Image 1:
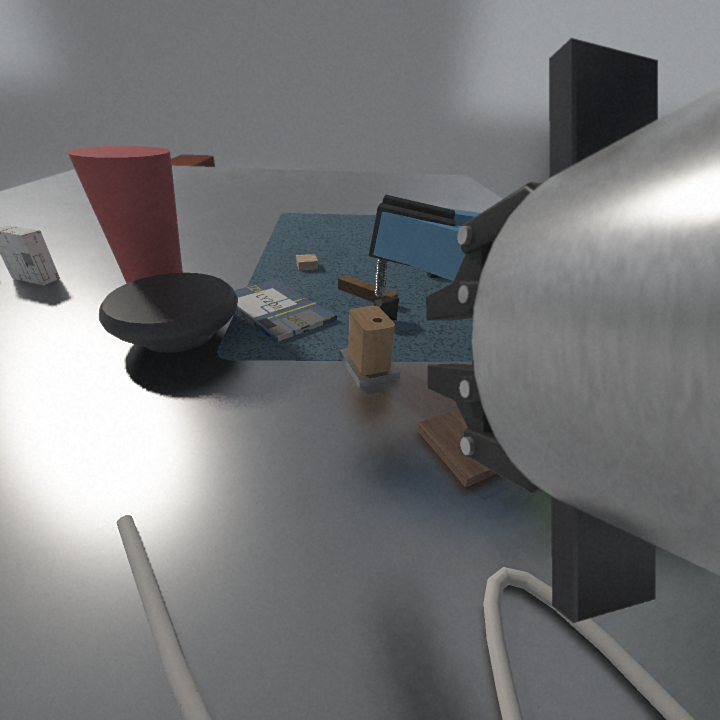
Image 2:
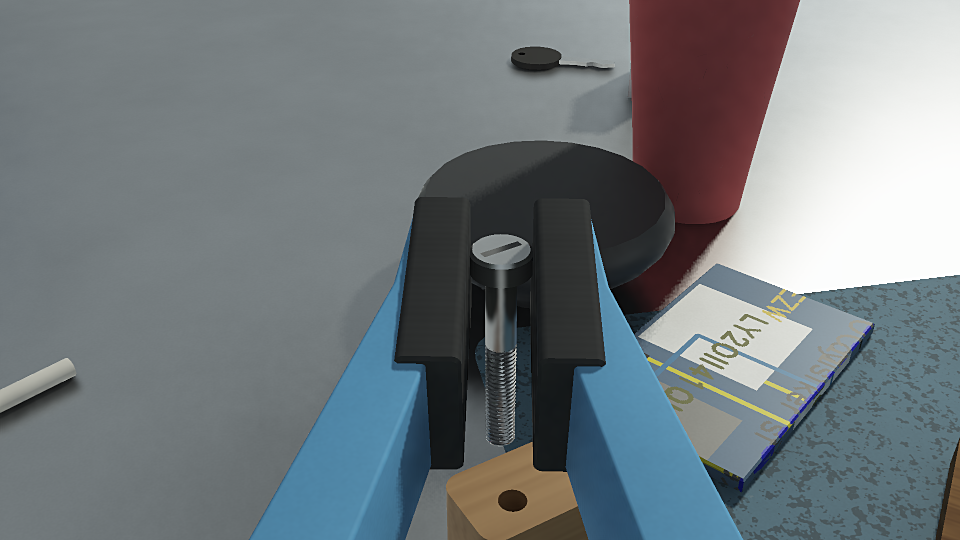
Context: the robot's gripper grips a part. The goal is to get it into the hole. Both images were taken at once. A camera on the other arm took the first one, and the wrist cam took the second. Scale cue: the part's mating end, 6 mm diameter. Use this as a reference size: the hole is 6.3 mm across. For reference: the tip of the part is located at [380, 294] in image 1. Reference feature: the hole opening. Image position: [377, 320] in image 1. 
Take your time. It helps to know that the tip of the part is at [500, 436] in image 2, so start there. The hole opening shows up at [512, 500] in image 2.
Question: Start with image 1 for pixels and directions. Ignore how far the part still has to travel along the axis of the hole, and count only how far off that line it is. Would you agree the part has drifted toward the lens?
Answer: Yes
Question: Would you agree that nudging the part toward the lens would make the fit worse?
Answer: Yes
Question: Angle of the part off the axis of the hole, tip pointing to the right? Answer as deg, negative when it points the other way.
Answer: 0
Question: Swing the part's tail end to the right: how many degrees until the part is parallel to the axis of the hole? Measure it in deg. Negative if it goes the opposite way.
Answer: 0
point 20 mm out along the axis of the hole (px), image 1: [379, 290]
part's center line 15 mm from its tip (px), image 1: [381, 270]
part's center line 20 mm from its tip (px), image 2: [500, 358]
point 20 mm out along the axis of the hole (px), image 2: [514, 429]
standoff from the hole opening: 18.7 mm
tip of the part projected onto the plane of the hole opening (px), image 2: [499, 502]
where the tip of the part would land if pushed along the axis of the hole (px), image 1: [378, 322]
